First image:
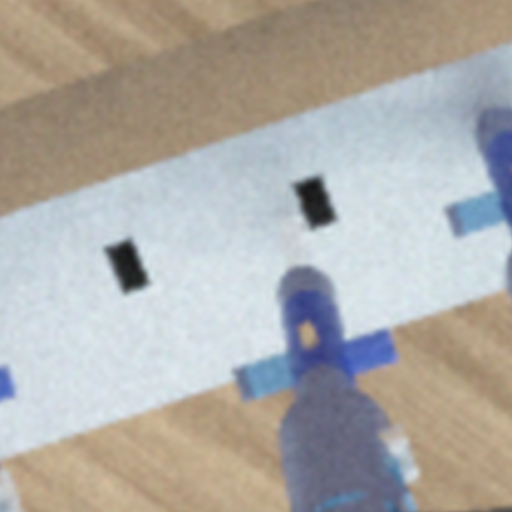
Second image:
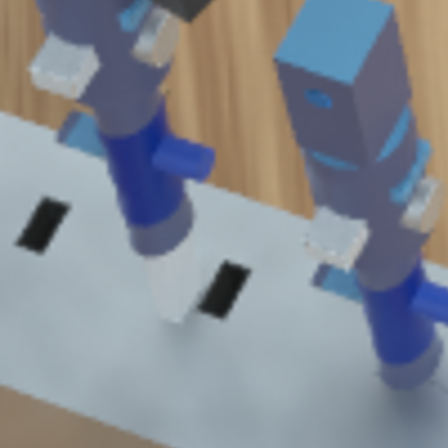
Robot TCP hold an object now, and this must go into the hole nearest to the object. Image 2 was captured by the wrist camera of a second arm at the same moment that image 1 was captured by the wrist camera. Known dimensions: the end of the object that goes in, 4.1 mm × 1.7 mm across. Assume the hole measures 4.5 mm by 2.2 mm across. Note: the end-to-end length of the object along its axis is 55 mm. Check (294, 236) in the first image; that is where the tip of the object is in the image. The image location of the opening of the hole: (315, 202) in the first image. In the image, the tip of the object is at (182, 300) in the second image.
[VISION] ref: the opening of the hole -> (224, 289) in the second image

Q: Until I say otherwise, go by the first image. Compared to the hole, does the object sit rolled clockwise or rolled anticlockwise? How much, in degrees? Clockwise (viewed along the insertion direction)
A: 0.0 degrees
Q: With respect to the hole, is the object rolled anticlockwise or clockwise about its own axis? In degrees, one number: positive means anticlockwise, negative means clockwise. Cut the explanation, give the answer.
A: 0.0
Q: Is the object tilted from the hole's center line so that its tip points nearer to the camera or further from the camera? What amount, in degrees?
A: 3.5 degrees further
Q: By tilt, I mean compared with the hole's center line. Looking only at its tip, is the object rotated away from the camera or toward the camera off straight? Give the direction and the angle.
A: Away from the camera, 3.5°
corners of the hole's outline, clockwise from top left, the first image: (294, 184), (320, 175), (336, 220), (310, 229)
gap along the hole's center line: 0.3 mm
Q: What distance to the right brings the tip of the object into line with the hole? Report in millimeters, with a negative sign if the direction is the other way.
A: 2.3
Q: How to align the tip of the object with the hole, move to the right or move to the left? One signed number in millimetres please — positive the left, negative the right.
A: -2.3
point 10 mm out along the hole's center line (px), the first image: (333, 267)
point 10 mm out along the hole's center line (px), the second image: (203, 224)
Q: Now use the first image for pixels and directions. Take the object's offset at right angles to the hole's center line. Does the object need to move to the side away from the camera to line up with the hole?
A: No
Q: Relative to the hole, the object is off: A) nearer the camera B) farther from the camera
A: B
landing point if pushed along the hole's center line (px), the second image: (183, 302)
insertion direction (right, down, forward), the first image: [-0.13, -0.49, 0.86]
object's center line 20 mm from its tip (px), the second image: (140, 150)
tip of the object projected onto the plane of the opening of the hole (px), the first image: (294, 234)
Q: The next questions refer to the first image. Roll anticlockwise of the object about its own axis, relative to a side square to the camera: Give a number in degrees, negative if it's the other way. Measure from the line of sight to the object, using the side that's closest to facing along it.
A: 7.9
